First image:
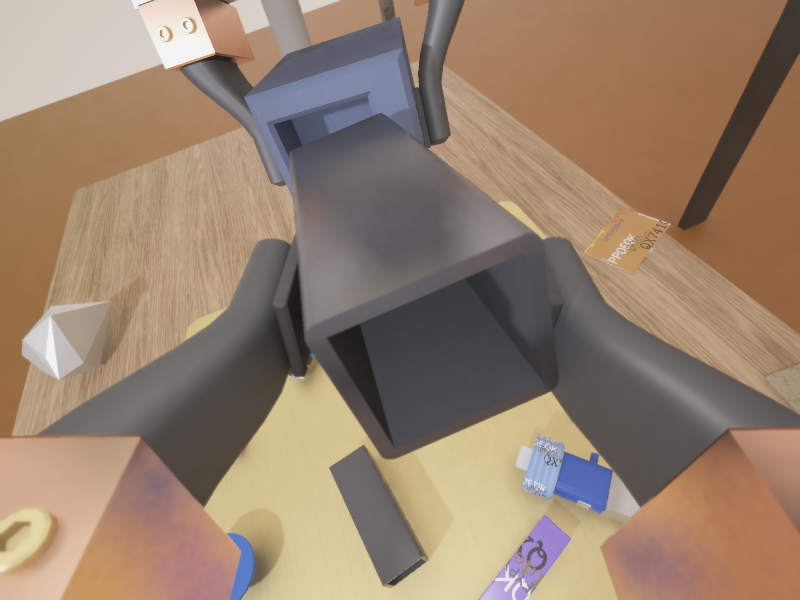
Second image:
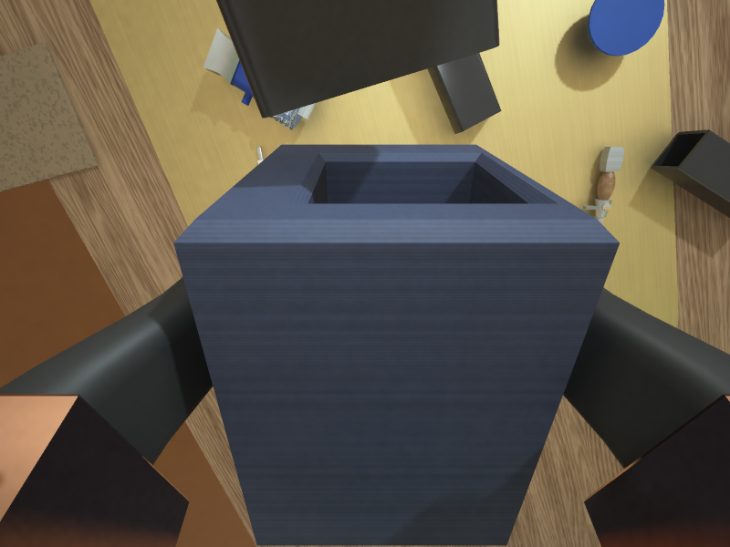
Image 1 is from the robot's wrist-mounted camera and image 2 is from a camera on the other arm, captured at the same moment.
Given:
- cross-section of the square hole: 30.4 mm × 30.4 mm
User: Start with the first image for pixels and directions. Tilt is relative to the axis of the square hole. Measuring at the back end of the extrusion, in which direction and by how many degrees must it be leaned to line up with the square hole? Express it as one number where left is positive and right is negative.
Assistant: +11°
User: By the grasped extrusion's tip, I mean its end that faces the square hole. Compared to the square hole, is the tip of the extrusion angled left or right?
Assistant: Left.
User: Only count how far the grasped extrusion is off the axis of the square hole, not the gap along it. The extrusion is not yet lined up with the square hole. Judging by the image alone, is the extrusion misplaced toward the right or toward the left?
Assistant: Toward the right
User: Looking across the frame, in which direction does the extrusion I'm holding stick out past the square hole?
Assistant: To the right.
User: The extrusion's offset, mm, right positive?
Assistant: 7.0 mm
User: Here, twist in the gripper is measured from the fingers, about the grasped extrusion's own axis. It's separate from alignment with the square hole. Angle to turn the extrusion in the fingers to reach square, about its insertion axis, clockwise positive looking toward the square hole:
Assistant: +19°
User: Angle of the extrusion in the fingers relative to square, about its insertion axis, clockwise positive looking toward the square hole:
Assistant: -19°
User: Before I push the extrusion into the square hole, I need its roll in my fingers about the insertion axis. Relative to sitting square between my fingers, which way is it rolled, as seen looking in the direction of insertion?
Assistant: Counterclockwise
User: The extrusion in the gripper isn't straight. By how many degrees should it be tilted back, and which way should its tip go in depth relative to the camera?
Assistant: 11°, tip toward the camera
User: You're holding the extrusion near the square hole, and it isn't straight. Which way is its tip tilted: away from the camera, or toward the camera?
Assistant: away
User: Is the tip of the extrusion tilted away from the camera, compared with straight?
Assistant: Yes
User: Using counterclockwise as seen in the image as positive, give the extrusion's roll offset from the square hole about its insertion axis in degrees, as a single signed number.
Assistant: 3
